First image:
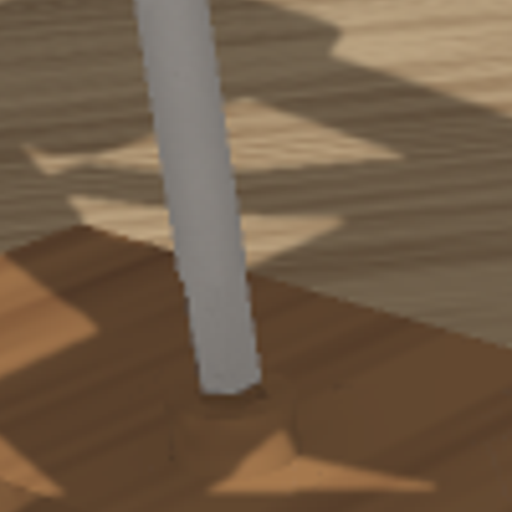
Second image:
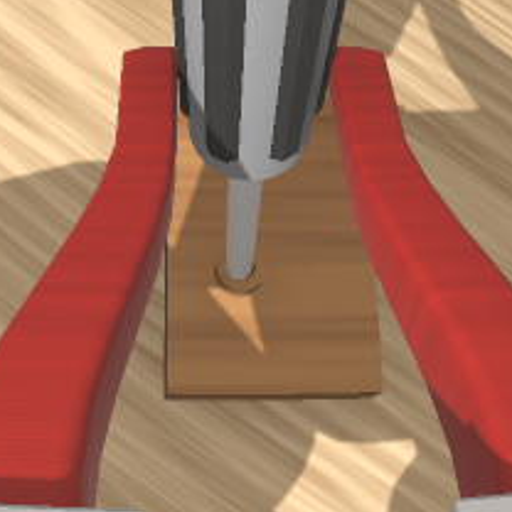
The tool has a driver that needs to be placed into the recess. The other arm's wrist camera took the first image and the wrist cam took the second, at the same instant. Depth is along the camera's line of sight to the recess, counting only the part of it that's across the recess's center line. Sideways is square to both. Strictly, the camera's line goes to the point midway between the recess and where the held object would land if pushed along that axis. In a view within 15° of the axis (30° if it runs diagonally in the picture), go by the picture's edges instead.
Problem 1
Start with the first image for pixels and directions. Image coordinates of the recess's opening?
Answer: (231, 393)
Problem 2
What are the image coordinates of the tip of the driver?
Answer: (230, 381)
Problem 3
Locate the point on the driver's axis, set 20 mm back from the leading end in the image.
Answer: (194, 155)
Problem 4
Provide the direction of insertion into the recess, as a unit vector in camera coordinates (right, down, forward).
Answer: [0.03, 0.93, 0.36]
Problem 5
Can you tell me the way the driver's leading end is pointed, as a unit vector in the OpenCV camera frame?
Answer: [0.11, 0.89, 0.44]
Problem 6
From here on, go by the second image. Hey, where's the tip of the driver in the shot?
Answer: (238, 268)
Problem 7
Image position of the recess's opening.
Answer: (242, 266)
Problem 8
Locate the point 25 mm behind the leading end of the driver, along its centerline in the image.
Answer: (241, 230)
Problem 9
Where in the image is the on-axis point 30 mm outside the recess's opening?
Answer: (266, 219)
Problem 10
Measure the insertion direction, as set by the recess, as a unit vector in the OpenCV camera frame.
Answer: [-0.10, 0.45, 0.89]
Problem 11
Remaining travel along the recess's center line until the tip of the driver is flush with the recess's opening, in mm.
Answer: 2 mm
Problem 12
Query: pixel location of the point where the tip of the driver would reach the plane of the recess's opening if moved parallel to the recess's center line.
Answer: (237, 271)
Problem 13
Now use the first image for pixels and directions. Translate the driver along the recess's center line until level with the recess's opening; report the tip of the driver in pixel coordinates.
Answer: (231, 400)
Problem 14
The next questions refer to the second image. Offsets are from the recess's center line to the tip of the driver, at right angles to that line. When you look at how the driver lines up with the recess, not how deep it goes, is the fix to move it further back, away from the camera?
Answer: Yes
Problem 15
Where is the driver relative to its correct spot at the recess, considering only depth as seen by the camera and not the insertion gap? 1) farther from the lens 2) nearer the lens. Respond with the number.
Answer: 2
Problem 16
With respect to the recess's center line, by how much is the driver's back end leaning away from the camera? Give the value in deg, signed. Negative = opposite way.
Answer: -3
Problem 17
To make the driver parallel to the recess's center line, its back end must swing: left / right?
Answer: Right
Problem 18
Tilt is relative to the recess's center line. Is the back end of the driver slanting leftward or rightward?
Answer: It slants leftward.
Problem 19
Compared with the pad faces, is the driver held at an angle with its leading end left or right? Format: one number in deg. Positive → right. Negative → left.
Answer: 2
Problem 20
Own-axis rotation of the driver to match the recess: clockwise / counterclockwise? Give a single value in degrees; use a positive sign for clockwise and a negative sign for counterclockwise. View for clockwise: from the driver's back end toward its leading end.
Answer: -7
